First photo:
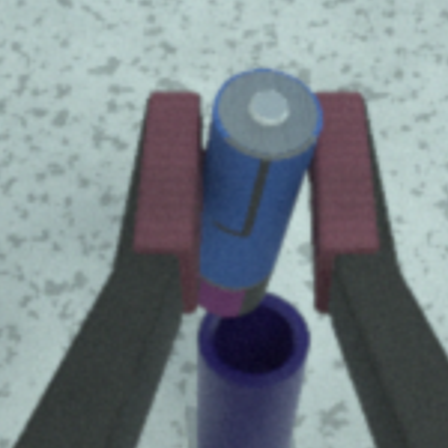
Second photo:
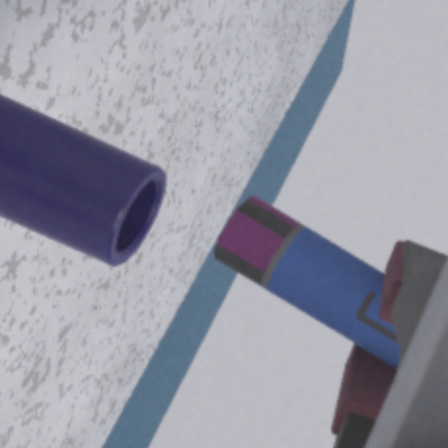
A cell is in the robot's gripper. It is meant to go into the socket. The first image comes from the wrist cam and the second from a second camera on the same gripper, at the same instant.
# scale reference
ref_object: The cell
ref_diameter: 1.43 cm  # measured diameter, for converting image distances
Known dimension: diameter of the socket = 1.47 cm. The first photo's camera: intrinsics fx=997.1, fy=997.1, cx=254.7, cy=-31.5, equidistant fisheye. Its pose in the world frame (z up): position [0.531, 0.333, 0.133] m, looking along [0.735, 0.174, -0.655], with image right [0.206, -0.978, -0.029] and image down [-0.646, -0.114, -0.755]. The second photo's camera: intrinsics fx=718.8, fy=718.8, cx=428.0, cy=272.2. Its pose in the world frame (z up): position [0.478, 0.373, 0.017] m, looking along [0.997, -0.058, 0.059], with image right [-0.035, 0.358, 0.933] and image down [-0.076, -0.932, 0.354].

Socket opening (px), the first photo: (254, 336)
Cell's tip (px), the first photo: (226, 279)
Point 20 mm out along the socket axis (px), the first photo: (259, 279)
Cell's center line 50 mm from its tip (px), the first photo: (268, 111)
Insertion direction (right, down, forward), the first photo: [-0.04, 0.76, 0.65]
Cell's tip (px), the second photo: (234, 226)
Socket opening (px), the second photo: (139, 217)
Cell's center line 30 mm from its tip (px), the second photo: (369, 308)
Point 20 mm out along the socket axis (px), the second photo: (238, 262)
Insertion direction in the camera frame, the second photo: [-0.90, -0.42, -0.09]
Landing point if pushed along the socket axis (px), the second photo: (153, 190)
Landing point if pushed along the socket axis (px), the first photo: (224, 325)

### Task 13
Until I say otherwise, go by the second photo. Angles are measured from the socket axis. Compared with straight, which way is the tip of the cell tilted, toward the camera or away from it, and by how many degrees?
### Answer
Away from the camera, 4°

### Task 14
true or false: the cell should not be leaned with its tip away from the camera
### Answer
true

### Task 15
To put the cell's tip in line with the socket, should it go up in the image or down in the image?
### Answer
Down

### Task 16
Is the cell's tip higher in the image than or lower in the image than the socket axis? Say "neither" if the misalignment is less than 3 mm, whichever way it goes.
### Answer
Higher

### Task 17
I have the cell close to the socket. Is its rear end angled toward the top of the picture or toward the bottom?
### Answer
Bottom

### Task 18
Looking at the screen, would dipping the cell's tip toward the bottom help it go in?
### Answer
Yes
